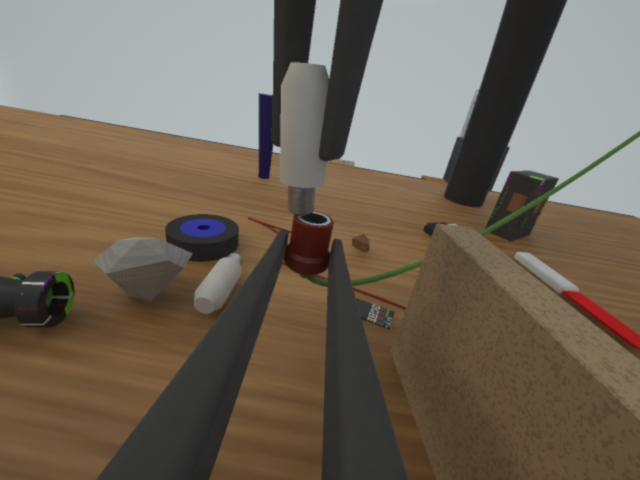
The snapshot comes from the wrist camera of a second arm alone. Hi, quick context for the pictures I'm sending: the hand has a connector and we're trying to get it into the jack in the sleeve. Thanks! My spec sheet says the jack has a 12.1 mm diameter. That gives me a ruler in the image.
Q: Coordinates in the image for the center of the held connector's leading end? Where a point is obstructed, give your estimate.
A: (300, 212)
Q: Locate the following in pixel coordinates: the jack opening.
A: (313, 218)
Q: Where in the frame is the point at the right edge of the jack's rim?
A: (327, 220)
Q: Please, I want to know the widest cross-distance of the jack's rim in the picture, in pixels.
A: 28 px
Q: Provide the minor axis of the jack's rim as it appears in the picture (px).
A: 11 px
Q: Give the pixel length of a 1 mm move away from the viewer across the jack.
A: 0.9
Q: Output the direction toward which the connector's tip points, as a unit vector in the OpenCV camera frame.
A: [-0.08, 0.88, 0.48]
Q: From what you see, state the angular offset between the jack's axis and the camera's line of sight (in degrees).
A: 68°
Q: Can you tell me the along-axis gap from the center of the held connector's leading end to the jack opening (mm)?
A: 1.7 mm
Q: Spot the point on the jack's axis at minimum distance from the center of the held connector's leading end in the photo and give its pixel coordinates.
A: (314, 214)
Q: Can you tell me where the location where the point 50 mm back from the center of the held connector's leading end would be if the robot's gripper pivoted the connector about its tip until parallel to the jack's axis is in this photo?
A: (320, 81)
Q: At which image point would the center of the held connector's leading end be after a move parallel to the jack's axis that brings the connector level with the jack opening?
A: (300, 216)
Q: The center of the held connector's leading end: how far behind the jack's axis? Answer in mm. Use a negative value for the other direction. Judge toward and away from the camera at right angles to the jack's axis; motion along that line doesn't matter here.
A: -0.3
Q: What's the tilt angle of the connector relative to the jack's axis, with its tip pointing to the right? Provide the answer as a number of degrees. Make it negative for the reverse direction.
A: 5
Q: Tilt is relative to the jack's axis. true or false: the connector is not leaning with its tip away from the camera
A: false
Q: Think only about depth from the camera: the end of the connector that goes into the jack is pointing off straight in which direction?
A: Away from the camera
